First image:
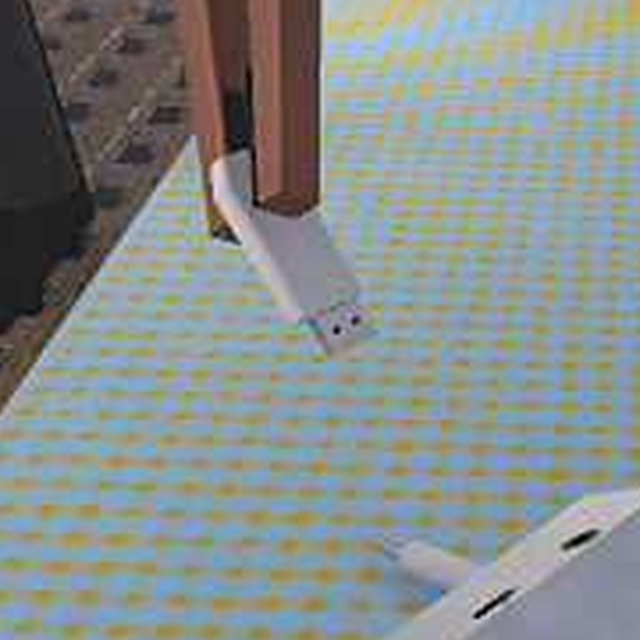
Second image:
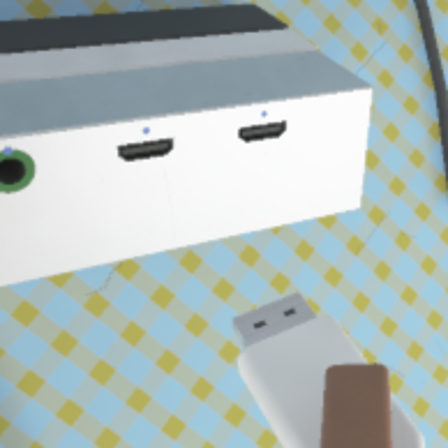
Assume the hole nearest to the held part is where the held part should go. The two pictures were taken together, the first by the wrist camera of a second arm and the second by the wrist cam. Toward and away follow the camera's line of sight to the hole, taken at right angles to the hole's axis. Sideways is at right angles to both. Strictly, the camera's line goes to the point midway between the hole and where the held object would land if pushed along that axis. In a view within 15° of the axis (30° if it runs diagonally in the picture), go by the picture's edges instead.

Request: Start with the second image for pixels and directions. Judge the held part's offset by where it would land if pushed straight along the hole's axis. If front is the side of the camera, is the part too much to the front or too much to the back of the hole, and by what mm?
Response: Too much to the back, 3.3 mm.
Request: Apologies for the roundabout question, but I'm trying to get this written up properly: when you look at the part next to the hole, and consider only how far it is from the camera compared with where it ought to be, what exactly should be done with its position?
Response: Move it closer to the camera
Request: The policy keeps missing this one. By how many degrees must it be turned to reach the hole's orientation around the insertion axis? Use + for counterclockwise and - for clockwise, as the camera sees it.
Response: -9°
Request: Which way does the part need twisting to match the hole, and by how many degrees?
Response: Clockwise, 9°
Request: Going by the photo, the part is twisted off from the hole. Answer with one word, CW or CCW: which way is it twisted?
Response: CCW
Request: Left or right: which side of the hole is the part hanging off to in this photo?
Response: left
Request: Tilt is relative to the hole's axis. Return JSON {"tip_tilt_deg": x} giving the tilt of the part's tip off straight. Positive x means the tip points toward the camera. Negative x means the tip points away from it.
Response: {"tip_tilt_deg": 6}
